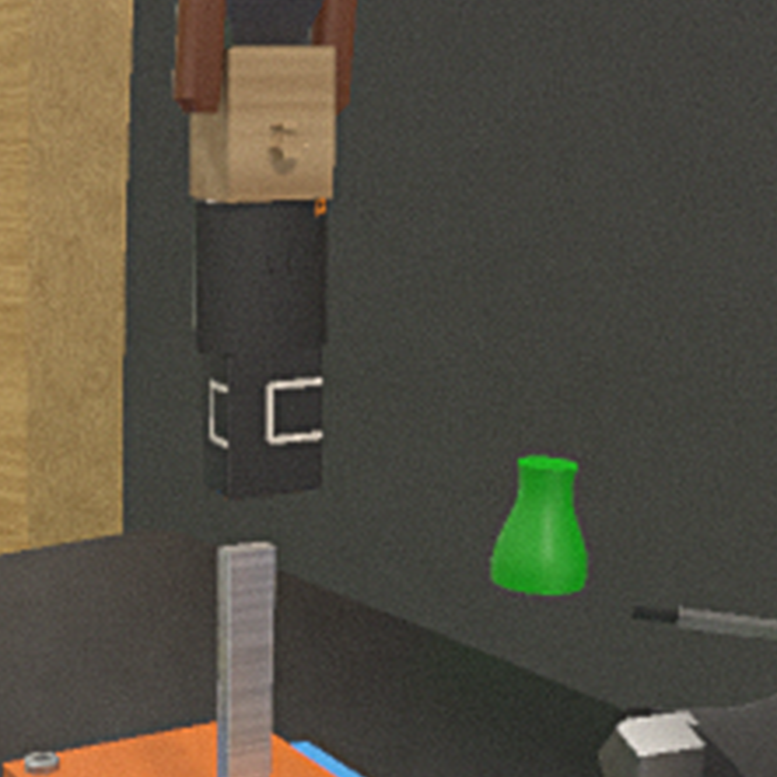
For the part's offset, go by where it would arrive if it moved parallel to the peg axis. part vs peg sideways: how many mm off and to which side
2 mm, right

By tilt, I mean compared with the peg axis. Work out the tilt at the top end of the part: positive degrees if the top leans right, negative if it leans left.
-2°
